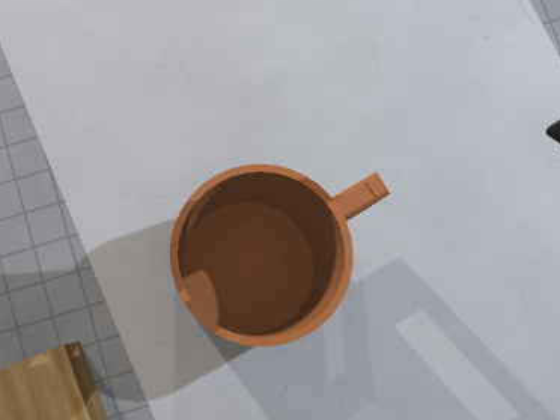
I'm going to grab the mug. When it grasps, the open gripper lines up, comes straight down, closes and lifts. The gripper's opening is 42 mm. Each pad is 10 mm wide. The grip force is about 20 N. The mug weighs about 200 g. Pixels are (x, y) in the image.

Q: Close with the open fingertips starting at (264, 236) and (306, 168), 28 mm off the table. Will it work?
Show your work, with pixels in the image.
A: Way in: clear.
The fingers overlap it by 50 mm from their tips.
Width at the pads: 3 mm
Once gripped, the pads press on it head-on.
Weight: about 200 g
Center of mass: (262, 256), 32 mm horizontally from the middle of where it's gripped
The pads can hold that.
Answer: Yes.
